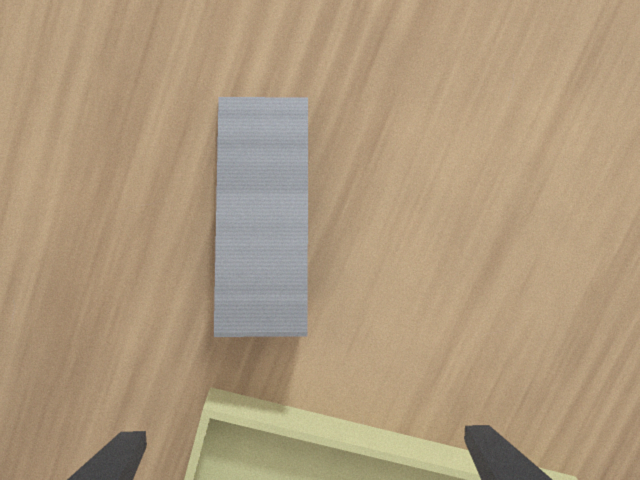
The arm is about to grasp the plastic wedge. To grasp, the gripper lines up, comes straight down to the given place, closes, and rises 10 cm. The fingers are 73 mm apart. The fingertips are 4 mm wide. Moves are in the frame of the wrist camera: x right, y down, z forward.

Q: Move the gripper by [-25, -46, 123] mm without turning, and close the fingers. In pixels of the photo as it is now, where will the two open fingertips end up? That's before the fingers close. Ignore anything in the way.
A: [173, 236] and [337, 235]

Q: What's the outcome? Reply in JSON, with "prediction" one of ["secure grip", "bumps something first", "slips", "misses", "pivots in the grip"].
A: {"prediction": "secure grip"}

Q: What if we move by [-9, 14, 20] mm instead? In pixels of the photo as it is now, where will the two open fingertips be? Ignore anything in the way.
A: [135, 464] and [411, 459]

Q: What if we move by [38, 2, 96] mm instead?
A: [317, 358] and [499, 356]

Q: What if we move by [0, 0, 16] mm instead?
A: [165, 415] and [448, 410]

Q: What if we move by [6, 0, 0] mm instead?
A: [173, 437] and [491, 432]

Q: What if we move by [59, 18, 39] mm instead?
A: [383, 453] and [626, 449]

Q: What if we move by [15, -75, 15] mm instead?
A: [225, 122] and [509, 121]
